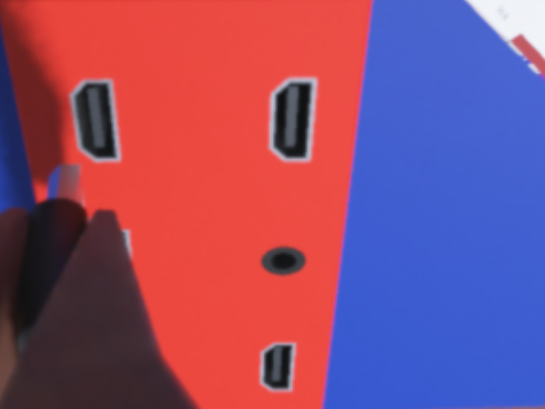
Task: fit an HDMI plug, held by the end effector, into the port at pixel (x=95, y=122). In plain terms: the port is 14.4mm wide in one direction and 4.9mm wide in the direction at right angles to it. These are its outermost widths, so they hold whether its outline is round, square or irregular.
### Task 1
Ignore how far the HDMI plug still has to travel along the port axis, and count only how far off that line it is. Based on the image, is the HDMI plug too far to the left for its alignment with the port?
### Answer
Yes
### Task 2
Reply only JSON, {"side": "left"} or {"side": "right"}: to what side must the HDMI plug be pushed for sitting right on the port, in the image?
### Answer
{"side": "right"}
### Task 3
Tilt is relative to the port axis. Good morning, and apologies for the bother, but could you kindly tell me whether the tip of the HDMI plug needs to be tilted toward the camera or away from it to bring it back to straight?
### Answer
Toward
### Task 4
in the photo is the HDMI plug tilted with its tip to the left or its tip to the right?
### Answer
left
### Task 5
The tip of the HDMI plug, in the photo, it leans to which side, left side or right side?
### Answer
left
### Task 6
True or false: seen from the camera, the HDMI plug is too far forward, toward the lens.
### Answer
False
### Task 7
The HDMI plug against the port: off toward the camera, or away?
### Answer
away
